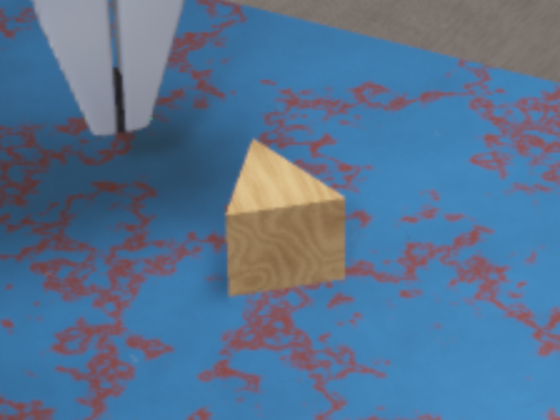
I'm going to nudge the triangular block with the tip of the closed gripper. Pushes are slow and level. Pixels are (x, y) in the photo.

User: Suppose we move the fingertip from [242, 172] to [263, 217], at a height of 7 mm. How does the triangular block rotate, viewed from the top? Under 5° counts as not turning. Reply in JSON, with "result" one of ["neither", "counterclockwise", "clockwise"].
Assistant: {"result": "neither"}

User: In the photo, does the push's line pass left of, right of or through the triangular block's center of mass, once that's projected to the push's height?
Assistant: Through it

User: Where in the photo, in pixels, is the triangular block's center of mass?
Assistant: [275, 223]
